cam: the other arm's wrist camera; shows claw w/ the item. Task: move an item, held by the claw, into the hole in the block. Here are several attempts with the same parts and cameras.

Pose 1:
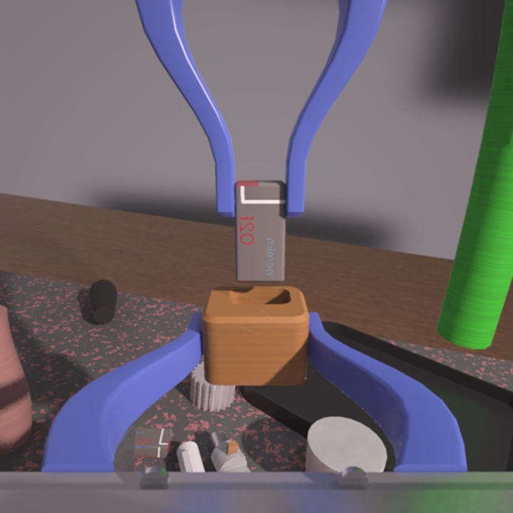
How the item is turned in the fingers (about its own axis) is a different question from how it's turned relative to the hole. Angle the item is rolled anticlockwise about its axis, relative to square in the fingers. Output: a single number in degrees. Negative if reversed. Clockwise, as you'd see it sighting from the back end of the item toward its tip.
0

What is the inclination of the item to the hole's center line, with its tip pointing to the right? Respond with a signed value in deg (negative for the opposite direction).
0

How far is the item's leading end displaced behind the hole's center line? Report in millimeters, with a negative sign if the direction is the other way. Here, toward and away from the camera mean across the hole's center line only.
0.0
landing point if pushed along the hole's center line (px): [259, 295]
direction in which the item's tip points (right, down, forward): [0.00, 0.95, 0.30]

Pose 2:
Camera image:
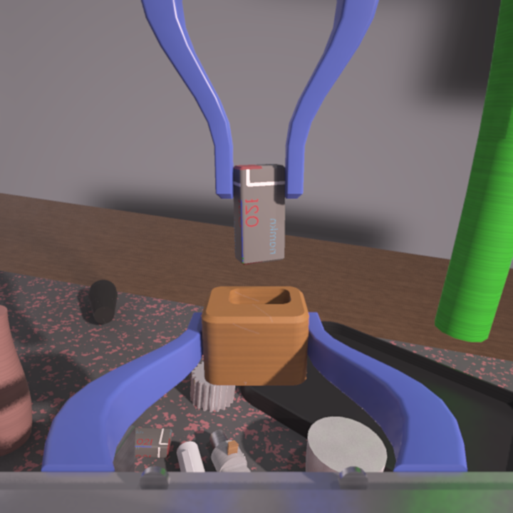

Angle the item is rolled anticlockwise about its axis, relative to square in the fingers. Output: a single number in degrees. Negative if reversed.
21

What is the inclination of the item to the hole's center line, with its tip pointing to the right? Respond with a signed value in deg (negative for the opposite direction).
1

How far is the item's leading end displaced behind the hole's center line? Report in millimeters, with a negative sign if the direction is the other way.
7.5
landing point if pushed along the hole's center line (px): [259, 288]
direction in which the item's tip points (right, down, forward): [0.01, 0.95, 0.30]

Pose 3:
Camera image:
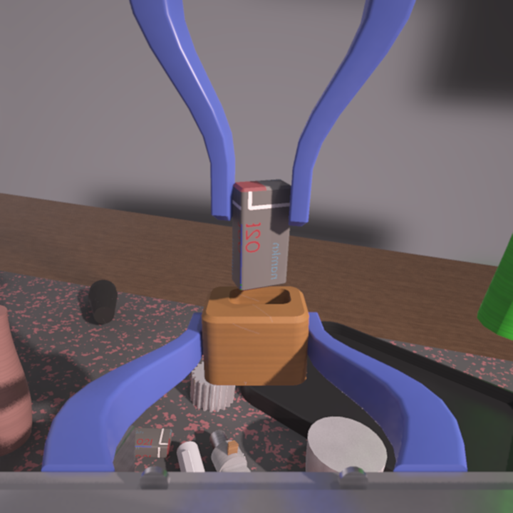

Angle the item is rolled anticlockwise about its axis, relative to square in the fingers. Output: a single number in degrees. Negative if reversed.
30

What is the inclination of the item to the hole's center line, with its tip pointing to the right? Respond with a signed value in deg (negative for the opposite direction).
-2

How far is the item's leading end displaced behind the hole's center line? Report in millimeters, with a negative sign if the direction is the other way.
-7.1
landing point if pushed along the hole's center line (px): [258, 303]
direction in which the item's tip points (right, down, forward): [-0.03, 0.91, 0.42]

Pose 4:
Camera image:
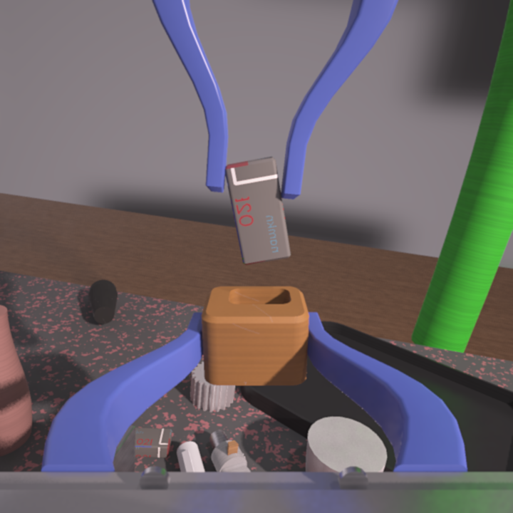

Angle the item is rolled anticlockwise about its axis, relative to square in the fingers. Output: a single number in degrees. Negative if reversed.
0

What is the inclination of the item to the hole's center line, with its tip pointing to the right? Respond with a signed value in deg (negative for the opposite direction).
10

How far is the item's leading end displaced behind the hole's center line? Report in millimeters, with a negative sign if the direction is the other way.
1.8
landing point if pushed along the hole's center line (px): [266, 294]
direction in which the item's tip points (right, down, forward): [0.17, 0.94, 0.30]

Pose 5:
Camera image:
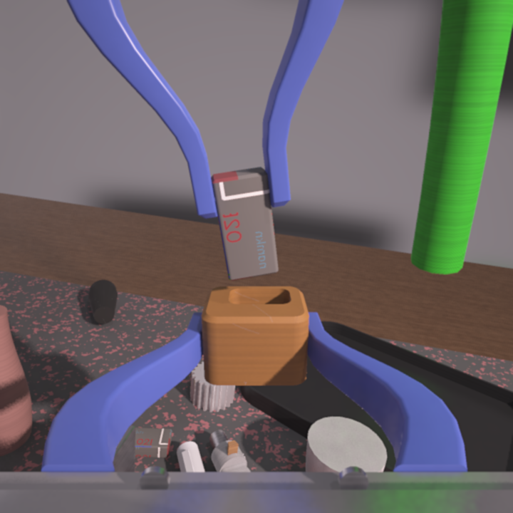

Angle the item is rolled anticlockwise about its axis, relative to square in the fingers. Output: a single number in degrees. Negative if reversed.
0

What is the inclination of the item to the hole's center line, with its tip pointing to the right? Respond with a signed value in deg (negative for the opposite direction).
7

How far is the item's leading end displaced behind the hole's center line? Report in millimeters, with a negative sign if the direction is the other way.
-5.7
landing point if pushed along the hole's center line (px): [252, 302]
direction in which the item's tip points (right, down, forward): [0.12, 0.89, 0.43]

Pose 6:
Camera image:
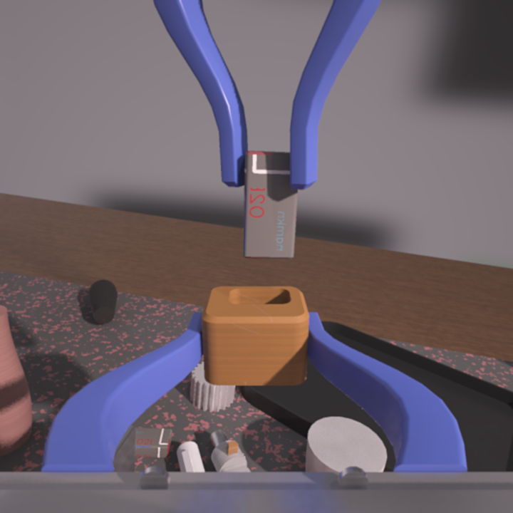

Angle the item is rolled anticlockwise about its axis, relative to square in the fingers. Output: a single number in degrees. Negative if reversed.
29

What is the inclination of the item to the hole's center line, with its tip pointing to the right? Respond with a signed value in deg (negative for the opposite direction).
-2

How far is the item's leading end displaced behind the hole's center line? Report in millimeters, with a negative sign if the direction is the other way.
-3.8
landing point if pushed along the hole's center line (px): [267, 300]
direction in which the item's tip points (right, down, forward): [-0.04, 0.96, 0.29]

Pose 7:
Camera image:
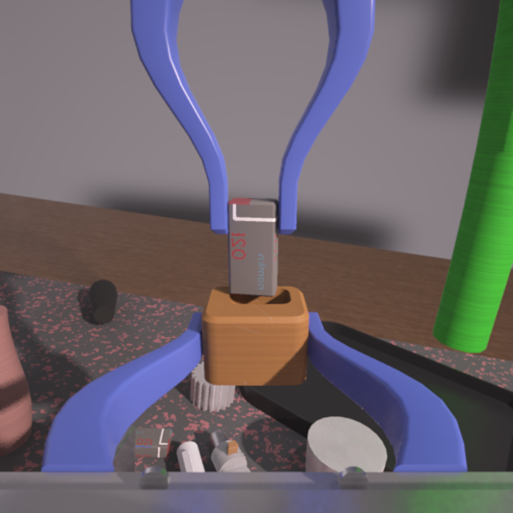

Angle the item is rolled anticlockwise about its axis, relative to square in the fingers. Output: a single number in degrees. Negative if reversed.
-9

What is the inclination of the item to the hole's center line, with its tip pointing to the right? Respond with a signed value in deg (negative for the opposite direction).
0

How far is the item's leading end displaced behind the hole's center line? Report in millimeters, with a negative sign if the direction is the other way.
3.6
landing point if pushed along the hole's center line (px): [253, 292]
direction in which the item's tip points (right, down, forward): [0.00, 0.95, 0.30]

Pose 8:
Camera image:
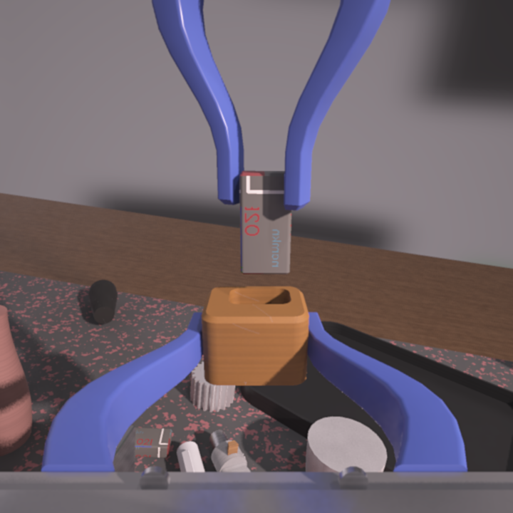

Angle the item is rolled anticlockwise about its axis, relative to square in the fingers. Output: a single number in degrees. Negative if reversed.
26

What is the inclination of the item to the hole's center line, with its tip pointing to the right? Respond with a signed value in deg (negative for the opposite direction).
0

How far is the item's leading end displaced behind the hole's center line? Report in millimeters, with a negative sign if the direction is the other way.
-1.0
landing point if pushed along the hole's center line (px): [264, 297]
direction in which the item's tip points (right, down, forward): [0.00, 0.95, 0.30]
